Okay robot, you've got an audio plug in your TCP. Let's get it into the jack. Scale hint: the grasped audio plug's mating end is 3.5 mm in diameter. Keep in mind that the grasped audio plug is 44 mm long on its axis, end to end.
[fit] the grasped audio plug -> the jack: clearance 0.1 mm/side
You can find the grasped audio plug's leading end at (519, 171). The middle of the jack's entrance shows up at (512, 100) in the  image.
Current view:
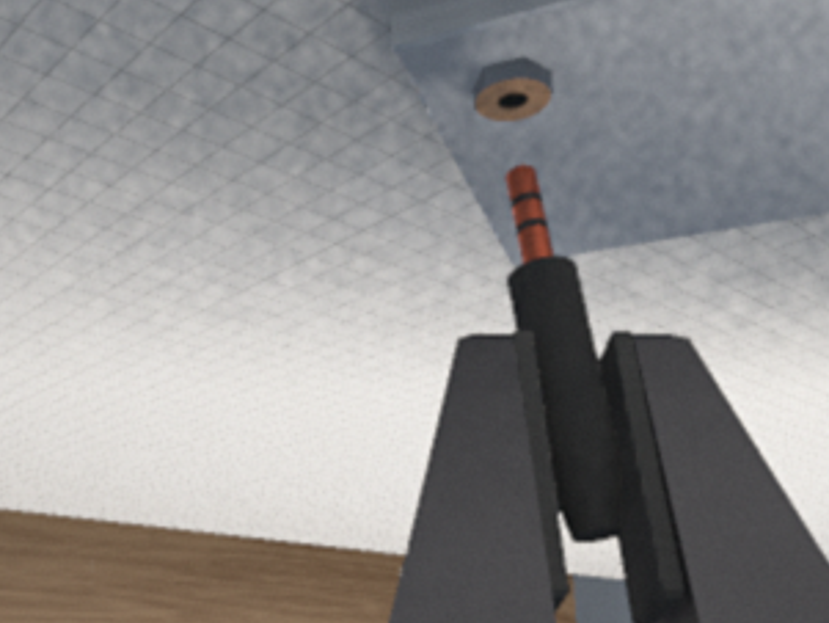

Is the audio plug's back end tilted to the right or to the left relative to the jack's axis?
Right
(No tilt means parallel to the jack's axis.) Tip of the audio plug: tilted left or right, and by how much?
Left by 7°
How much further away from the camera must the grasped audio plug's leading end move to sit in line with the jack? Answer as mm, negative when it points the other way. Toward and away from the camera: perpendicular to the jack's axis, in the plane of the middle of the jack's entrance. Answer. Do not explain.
2.8
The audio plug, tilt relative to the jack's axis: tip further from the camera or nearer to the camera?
Further
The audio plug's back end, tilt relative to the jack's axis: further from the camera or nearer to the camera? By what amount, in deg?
Nearer, 7°
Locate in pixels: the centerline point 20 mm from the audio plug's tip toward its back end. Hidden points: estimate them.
(551, 322)
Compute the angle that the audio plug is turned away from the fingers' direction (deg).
9°
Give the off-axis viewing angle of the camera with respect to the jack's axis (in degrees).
58°
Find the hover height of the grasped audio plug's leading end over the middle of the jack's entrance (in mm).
11.0 mm
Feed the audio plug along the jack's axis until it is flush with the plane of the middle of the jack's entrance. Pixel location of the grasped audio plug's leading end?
(514, 87)
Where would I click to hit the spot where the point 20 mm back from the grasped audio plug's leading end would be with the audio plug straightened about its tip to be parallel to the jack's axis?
(530, 334)
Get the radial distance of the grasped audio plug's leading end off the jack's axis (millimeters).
2.8 mm
